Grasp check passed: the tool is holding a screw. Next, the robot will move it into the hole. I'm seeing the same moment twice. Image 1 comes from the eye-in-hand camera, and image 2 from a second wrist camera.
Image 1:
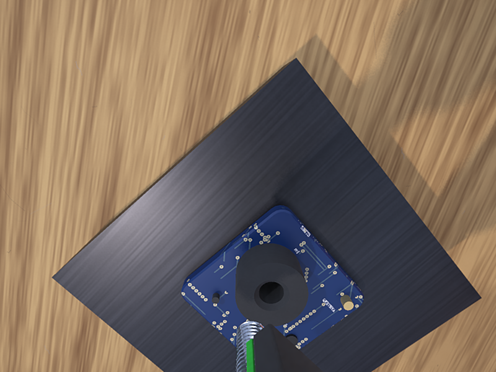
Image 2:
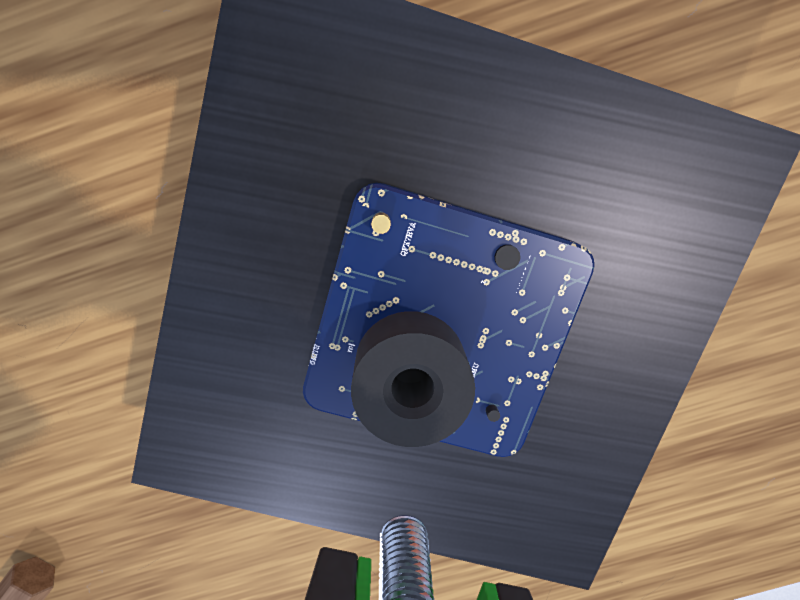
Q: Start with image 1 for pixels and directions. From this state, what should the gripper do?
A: Shift the screw 7.7 mm to the right and 9.6 mm further from the camera. Then slide it straight in.
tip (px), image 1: [250, 332]
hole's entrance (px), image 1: [271, 295]
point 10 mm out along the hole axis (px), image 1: [274, 313]
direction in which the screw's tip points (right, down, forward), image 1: [-0.02, -0.27, 0.96]
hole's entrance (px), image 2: [413, 392]
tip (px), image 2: [404, 533]
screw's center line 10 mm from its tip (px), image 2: [405, 580]
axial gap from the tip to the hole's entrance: 29.4 mm
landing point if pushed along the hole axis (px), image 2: [400, 441]
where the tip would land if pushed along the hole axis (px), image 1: [248, 274]
